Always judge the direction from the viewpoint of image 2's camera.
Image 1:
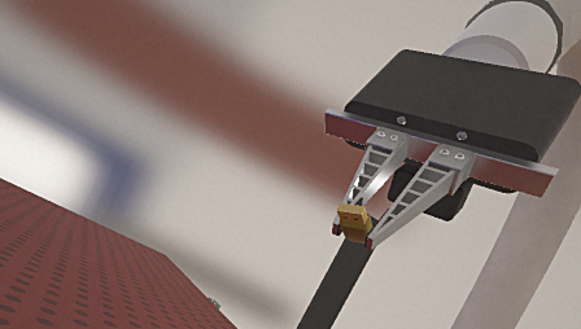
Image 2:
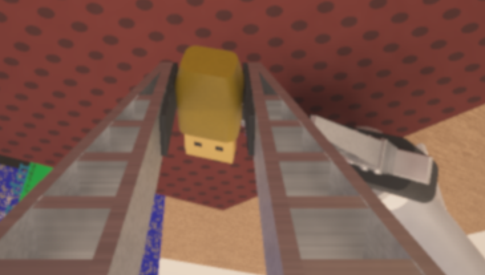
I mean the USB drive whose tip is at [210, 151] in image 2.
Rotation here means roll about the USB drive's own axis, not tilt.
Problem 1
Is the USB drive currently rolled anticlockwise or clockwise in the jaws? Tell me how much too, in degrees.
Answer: Clockwise, 13 degrees
